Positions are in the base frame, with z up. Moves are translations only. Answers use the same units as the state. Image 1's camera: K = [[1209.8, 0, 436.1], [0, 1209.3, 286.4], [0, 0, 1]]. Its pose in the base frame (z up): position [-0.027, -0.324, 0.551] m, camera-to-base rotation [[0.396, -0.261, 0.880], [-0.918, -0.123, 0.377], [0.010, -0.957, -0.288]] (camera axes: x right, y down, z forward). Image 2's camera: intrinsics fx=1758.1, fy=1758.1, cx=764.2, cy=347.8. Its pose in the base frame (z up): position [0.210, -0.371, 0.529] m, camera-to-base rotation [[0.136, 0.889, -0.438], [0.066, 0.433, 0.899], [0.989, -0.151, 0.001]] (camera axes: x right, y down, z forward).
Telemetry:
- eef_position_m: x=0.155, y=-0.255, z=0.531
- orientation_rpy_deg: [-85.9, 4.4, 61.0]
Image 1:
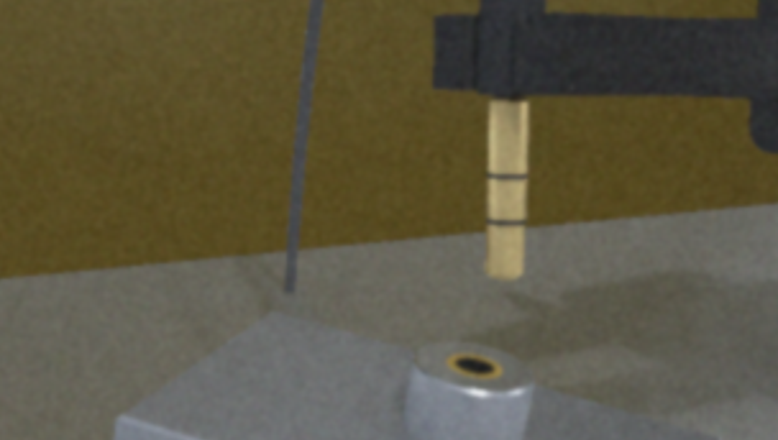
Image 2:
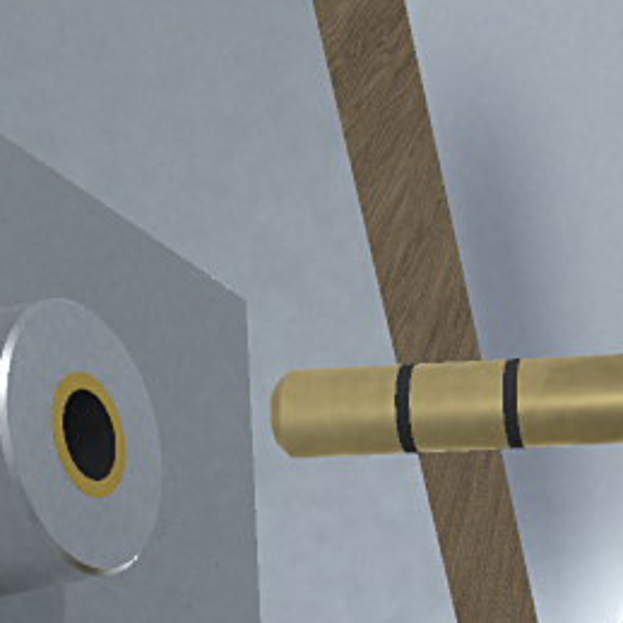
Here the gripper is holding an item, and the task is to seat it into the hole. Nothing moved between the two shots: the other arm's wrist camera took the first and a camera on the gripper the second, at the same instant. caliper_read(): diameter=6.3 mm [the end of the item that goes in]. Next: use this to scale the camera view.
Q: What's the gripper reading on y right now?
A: -0.255
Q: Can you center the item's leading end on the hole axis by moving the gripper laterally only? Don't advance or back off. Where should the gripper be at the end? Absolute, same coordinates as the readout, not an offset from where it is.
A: x=0.153, y=-0.254, z=0.531
